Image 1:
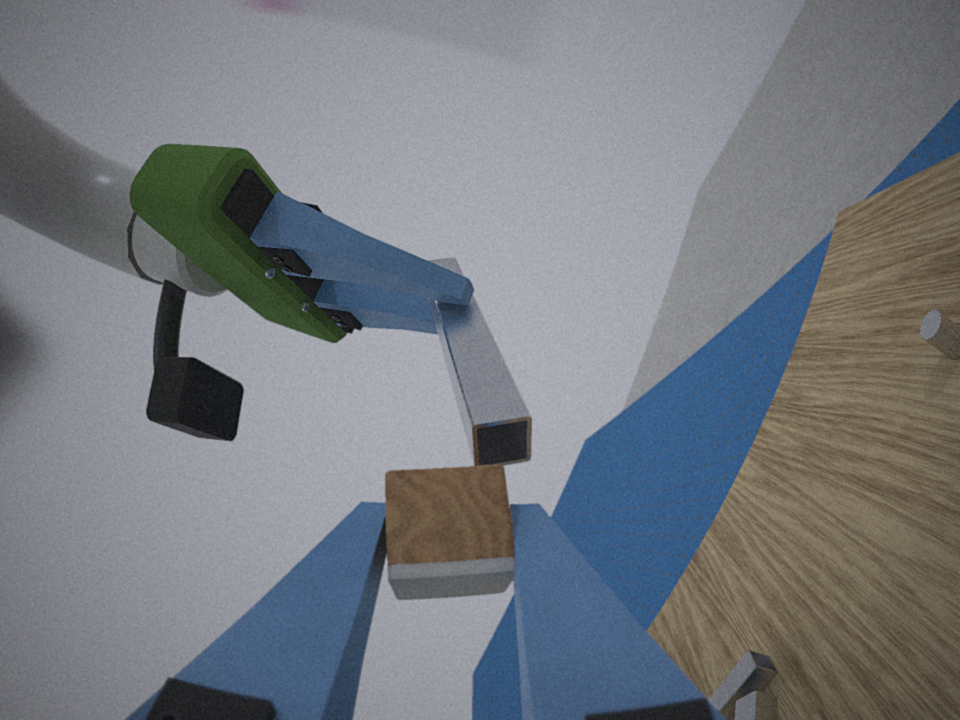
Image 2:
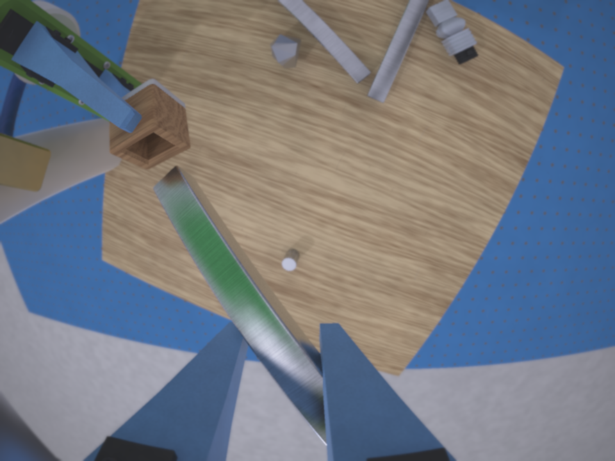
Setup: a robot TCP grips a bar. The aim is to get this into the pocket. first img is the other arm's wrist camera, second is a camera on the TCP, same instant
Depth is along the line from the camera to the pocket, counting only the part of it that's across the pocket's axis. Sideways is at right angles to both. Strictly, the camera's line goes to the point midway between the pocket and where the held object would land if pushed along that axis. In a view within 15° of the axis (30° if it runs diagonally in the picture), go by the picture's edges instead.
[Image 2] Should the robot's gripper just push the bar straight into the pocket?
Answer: Not yet. Tilt the bar's tail end 16.5° to the left and 17.5° away from the viewer, pivoting on its tip. Twist it 3.3° anticlockwise, as seen from its tail end. Shift the bar 8 mm to the left and 13 mm toward the viewer. Then push it straight in.
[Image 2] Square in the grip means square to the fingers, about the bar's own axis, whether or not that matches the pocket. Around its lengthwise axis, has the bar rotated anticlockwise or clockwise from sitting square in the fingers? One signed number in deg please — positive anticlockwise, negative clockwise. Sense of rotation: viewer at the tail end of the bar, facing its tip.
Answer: +17.7
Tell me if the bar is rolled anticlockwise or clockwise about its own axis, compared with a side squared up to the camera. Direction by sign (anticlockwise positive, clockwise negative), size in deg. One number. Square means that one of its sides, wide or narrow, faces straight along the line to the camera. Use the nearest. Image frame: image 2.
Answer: +18.0
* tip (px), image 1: (502, 444)
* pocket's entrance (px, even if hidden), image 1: (444, 489)
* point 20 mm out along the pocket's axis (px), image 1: (438, 417)
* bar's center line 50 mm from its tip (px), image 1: (467, 348)
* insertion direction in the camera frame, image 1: [0.10, 0.80, -0.59]
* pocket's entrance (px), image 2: (150, 149)
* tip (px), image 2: (173, 182)
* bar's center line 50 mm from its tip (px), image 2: (229, 271)
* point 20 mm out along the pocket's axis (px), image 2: (155, 193)
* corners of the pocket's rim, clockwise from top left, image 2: (125, 151), (153, 134), (176, 148), (148, 162)
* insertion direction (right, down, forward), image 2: [-0.27, -0.94, 0.20]
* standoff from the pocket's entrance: 11 mm
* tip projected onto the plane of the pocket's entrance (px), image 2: (170, 161)
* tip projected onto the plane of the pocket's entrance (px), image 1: (508, 484)
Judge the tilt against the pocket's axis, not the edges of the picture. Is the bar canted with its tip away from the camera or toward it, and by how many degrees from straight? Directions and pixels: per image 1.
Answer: Tip toward the camera, 23.0°
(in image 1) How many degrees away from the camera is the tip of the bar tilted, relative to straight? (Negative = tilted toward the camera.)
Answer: -23.0°
